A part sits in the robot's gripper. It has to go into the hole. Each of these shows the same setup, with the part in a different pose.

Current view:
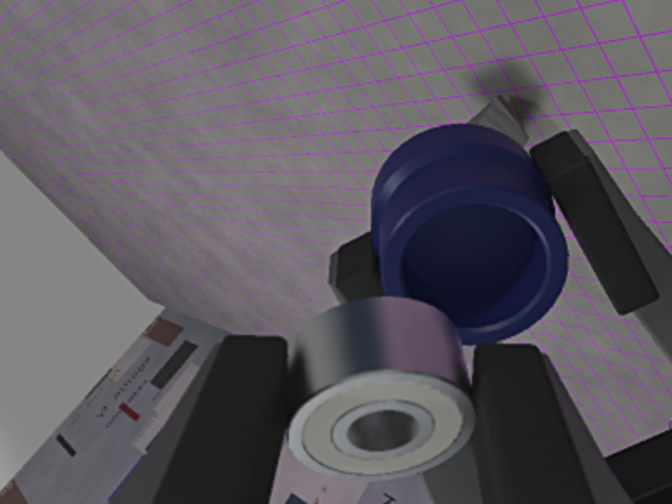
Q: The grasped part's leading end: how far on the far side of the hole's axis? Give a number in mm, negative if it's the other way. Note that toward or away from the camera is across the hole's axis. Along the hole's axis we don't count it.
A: -2.5
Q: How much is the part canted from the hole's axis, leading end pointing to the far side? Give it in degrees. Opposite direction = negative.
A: -13.5
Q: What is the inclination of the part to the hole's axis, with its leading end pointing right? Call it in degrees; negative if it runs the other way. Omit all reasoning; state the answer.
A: -2.5
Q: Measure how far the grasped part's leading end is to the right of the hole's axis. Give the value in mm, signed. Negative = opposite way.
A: -16.8

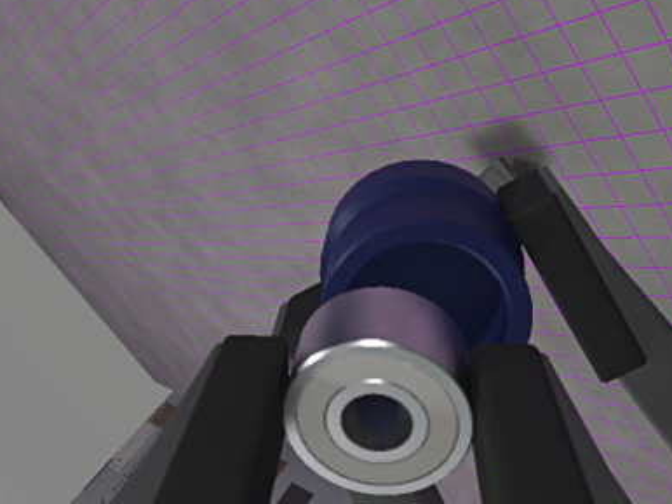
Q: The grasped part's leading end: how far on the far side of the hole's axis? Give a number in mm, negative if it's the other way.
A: +2.0
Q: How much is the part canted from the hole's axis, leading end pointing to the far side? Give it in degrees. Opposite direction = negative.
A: -6.1
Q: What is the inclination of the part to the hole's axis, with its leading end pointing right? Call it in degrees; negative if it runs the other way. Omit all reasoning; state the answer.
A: +3.8
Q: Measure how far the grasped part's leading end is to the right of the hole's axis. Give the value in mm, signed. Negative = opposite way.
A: -6.3
